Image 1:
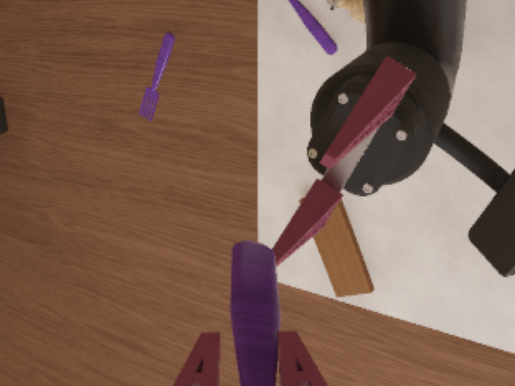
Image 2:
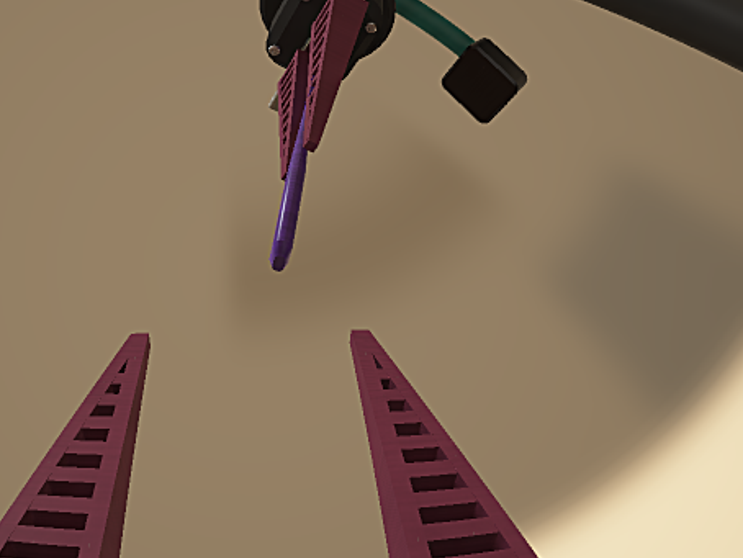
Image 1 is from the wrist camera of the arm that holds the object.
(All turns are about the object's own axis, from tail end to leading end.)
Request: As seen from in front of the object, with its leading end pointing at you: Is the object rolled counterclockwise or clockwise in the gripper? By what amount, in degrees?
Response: 15° counterclockwise

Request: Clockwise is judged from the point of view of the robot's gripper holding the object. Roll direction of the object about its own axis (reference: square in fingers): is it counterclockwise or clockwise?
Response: Clockwise

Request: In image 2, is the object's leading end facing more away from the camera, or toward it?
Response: Toward
